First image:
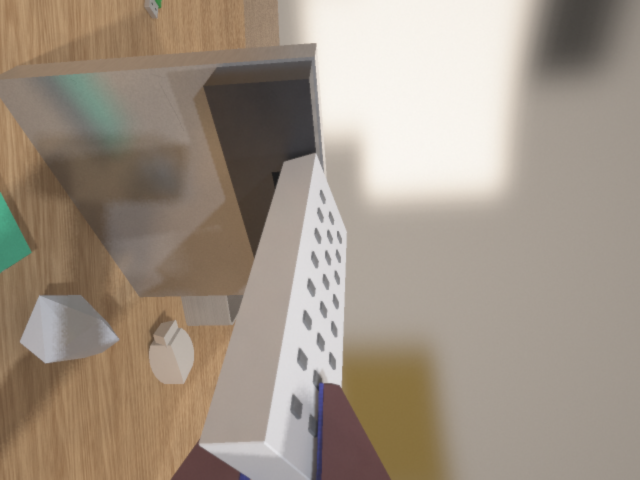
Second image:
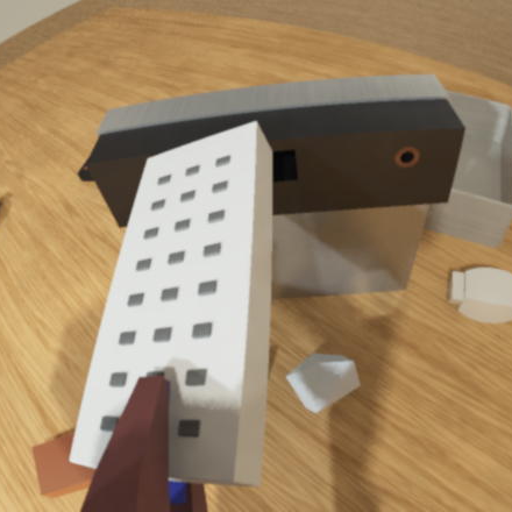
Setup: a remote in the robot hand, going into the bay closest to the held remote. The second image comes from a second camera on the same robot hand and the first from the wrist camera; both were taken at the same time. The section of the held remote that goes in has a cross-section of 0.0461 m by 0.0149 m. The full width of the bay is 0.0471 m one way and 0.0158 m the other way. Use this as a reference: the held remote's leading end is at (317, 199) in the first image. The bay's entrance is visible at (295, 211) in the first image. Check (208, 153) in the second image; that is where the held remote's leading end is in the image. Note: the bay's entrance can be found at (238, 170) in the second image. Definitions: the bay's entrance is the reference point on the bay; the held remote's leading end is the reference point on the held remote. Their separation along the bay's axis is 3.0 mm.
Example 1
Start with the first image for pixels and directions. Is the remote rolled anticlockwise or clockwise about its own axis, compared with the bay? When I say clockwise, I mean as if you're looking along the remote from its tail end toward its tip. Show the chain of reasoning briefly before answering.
Across its tip, its midline runs from (303, 202) to (332, 195)
Matched to the bay, that would run from (302, 199) to (333, 198)
So it's rolled about 15° anticlockwise
Answer: anticlockwise

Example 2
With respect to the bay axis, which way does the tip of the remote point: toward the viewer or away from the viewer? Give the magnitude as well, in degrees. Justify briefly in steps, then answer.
If it were straight, the remote would be seen about 37° from end-on
It's seen about 36° from end-on
Its tail end leans 37 - 36 = 1° toward the viewer, so its tip points away from the viewer
Answer: away, 1°

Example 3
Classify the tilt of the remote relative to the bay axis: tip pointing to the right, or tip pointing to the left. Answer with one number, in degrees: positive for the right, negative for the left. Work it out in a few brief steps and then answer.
Tip at (317, 199)
50 mm back along its center line: (306, 279)
If it were straight, that would be at (313, 281)
The difference has a component of 6.9 px to the left
At about 2.72 px/mm, that's 6.9 / 2.72 = 2.5 mm
Its tail end leans asin(2.5 / 50) = 3° that way, so its tip points to the right
Answer: 3

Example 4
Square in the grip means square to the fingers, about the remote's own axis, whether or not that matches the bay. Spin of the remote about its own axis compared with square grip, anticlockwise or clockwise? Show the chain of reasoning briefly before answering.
Across its tip, its midline runs from (303, 202) to (332, 195)
Square in the fingers, that would run from (302, 199) to (333, 198)
So it's rolled about 15° anticlockwise
Answer: anticlockwise

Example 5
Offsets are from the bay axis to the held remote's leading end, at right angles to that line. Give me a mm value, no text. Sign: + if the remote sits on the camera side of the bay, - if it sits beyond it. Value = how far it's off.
11.4
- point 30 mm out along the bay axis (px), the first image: (289, 255)
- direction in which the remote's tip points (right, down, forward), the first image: [0.08, -0.67, 0.74]
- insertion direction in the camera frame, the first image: [0.03, -0.69, 0.72]
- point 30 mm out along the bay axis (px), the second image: (234, 226)
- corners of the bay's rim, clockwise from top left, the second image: (176, 161), (295, 149), (298, 180), (186, 190)
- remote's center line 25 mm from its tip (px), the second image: (200, 202)
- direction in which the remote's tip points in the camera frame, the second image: [0.11, -0.78, 0.61]
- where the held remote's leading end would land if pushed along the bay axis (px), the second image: (209, 149)
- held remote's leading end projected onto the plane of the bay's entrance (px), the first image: (317, 195)

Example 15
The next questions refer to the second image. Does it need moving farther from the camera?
Yes.

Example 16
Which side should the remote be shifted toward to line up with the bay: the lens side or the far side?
the far side
